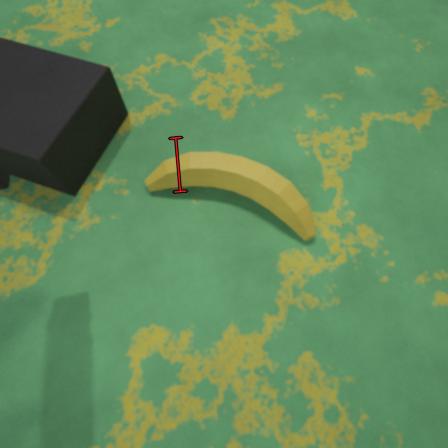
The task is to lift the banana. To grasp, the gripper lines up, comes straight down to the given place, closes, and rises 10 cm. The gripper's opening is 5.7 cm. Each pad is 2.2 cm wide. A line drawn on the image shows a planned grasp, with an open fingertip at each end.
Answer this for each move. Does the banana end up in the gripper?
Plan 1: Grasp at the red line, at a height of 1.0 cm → Yes
